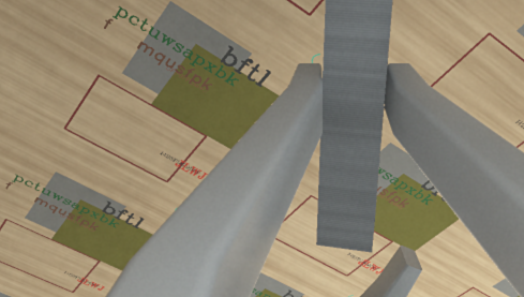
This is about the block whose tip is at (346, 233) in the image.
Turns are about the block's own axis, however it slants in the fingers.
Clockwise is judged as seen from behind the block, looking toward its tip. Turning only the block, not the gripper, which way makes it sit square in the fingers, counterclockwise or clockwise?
Counterclockwise
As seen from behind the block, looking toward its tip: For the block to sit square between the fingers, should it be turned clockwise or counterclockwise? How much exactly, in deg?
9 degrees counterclockwise
